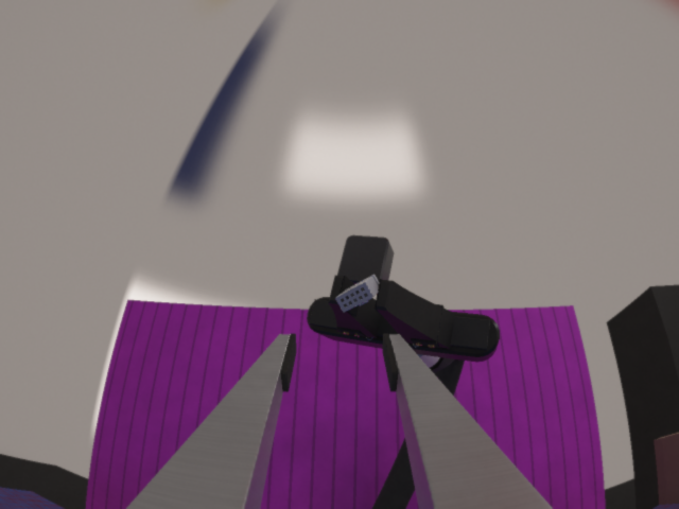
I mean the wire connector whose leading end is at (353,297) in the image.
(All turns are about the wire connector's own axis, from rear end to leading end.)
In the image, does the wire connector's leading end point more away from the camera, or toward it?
toward

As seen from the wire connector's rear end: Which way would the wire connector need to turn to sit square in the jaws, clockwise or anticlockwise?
anticlockwise

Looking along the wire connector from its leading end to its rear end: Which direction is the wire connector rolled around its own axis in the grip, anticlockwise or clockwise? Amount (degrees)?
31.5° anticlockwise

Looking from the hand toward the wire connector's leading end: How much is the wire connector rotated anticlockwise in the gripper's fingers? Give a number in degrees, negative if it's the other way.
-31.5
